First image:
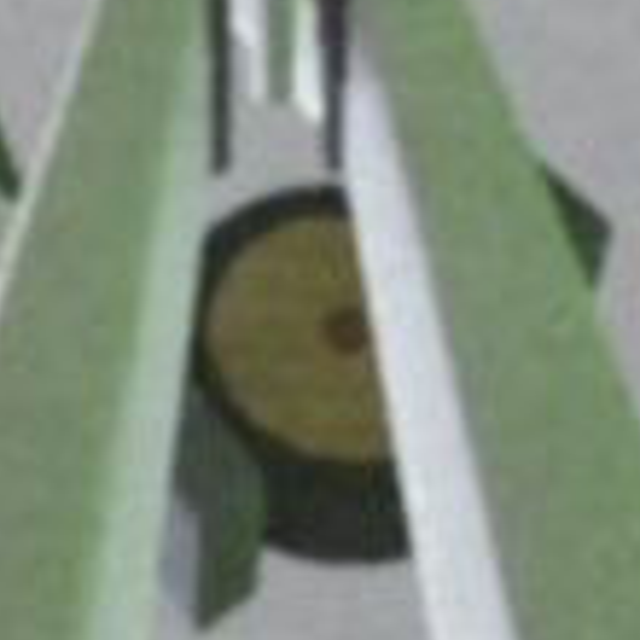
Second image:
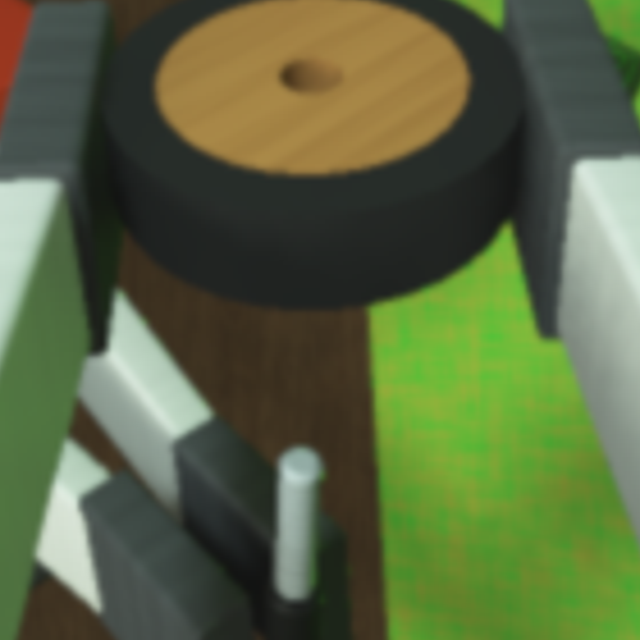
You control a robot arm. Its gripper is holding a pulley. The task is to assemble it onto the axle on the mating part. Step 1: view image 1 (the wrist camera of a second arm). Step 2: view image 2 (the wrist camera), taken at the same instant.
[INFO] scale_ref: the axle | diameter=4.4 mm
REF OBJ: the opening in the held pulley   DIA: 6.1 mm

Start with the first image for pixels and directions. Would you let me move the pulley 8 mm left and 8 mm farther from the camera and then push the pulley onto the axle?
Not yet. Tilt the pulley's rear end 2.7° right and 2.4° farther from the camera, pivoting on its leading end. Then make that move, and slide it straight on.
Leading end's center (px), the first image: (345,329)
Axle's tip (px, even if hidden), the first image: (275,91)
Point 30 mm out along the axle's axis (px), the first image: (276,259)
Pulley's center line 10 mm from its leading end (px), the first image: (339,379)
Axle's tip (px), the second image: (301,461)
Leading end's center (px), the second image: (314,172)
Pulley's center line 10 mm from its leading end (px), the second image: (311,91)
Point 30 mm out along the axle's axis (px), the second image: (312,249)
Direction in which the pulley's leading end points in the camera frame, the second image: [0.05, 0.84, 0.54]
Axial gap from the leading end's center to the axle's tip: 30 mm
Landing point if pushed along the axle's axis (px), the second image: (303,380)
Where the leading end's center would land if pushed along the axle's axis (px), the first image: (353,161)
